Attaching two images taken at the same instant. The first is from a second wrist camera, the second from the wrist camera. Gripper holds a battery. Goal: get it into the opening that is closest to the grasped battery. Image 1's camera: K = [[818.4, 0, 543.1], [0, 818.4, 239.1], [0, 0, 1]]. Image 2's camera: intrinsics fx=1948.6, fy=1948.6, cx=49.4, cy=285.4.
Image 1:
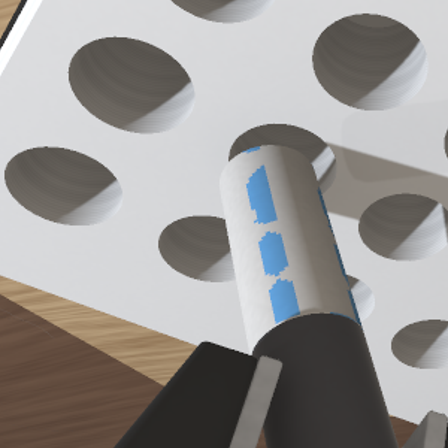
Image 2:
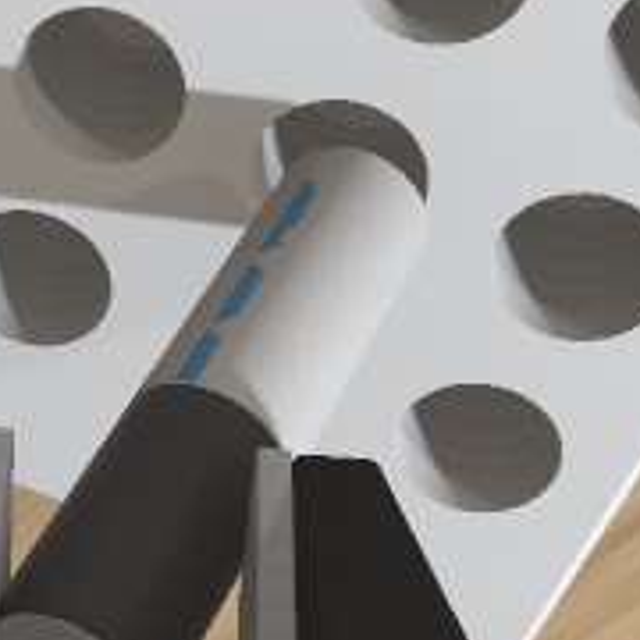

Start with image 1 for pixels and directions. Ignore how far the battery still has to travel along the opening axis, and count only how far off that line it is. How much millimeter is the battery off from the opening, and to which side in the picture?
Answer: 1.4 mm to the left

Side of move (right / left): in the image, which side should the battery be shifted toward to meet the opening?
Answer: Right

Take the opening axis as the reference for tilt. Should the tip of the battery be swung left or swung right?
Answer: It should be swung right.
